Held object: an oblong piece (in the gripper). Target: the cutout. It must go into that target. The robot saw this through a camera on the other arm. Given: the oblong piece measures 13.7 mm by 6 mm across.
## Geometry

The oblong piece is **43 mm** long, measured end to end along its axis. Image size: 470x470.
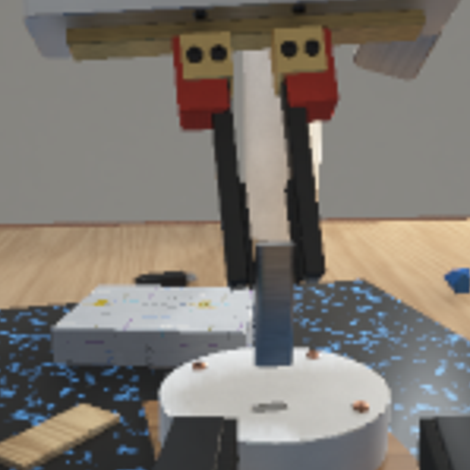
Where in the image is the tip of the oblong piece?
(273, 363)
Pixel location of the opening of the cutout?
(269, 407)
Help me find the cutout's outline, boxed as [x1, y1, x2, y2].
[249, 402, 287, 412]
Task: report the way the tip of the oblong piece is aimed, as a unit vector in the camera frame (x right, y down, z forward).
[-0.02, 0.97, 0.24]
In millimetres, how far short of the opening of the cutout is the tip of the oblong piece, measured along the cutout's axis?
19 mm
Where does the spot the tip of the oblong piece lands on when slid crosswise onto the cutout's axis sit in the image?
(269, 358)
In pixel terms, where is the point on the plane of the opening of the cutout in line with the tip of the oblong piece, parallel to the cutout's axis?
(273, 413)
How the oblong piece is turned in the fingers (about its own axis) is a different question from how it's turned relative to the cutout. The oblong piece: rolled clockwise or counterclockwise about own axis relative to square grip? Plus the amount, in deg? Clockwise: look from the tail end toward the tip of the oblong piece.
Unclear from this view: probably between 20.0 deg clockwise and 18.0 deg counterclockwise. A closer look or another angle would help.
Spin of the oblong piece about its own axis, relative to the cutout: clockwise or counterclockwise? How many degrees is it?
Unclear from this view: probably between 30.0 deg clockwise and 7.0 deg counterclockwise. A closer look or another angle would help.
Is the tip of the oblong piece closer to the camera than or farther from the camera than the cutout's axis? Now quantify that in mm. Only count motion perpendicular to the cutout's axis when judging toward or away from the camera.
Unclear from this view: probably between 7 mm closer and 4 mm farther. I'd look again from closer, or from another side.
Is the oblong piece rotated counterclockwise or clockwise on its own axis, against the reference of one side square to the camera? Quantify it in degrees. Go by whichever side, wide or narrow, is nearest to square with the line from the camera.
Unclear from this view: somewhere between 8.0 deg clockwise and 30.0 deg counterclockwise. A closer look or another angle would help.
